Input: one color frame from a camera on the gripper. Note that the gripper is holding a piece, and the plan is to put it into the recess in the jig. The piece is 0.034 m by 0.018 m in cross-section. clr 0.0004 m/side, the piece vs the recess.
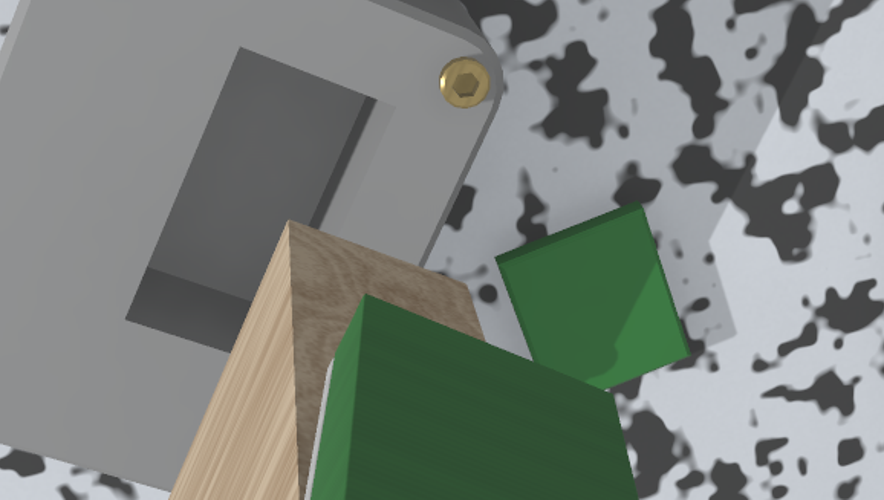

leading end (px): (309, 407)
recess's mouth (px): (259, 213)
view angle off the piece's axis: 27 degrees
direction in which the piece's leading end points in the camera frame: [-0.14, -0.29, 0.95]
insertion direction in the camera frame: [-0.18, -0.32, 0.93]
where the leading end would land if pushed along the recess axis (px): (290, 272)
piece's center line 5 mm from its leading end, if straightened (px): (313, 434)
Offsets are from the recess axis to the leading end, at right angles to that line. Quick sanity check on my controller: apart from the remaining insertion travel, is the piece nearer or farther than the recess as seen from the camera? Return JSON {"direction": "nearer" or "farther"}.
{"direction": "farther"}
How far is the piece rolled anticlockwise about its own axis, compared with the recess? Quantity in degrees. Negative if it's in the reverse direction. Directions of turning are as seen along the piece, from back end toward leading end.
0
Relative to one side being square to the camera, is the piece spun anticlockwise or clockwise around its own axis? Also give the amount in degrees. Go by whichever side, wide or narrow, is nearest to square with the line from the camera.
25 degrees clockwise
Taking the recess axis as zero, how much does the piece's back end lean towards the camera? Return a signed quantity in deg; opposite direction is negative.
2
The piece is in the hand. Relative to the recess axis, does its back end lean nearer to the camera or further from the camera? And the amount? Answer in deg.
2 degrees nearer
